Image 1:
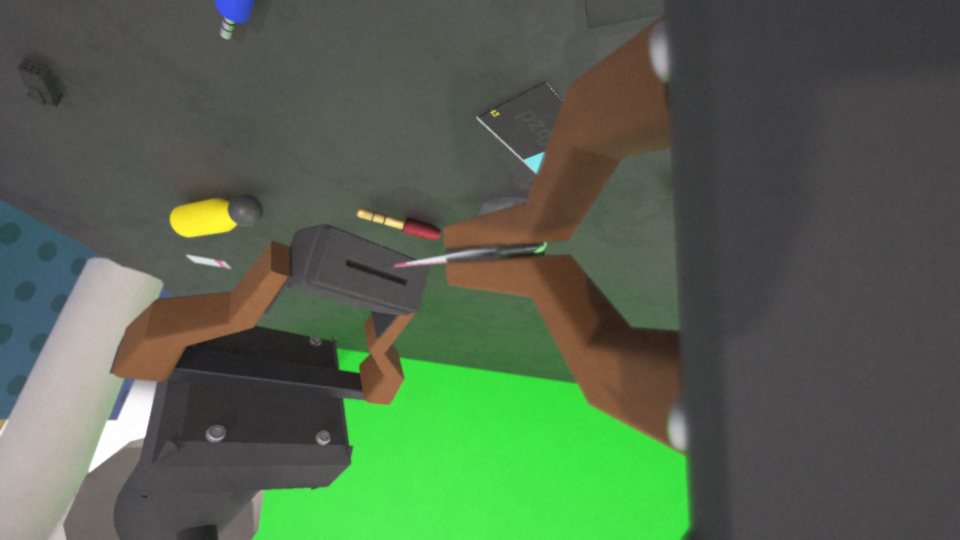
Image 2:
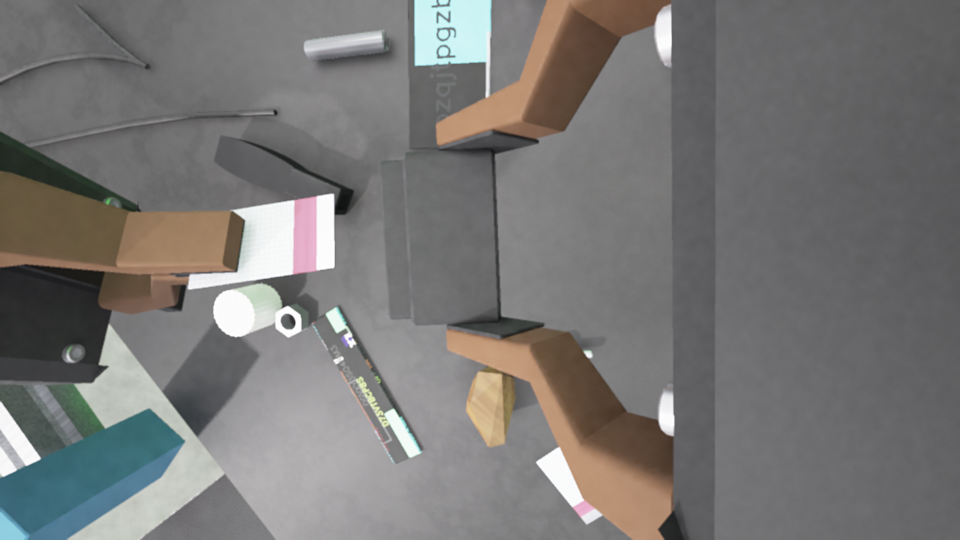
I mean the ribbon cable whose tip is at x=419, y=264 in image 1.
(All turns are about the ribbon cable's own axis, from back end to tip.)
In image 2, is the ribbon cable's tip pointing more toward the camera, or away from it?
toward
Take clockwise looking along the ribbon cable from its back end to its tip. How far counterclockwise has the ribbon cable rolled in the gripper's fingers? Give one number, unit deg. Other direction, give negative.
0.2
